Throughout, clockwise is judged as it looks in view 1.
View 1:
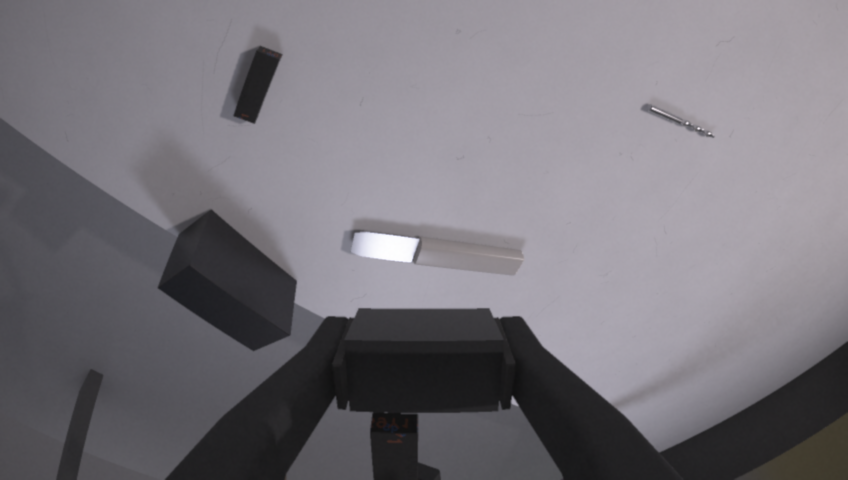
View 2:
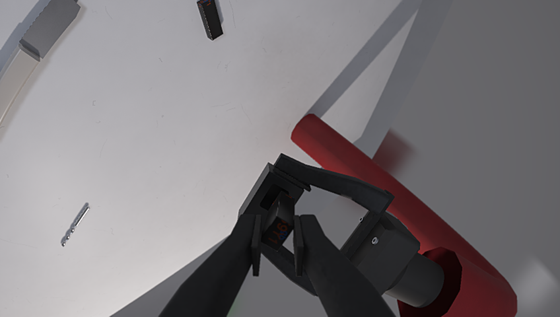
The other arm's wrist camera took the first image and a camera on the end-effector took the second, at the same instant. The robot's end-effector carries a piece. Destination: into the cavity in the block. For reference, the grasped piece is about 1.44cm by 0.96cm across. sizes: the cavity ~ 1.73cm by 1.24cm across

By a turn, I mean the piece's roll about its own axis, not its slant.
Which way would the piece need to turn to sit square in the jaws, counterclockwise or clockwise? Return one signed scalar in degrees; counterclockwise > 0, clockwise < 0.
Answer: -32

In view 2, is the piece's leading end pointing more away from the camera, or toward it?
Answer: away
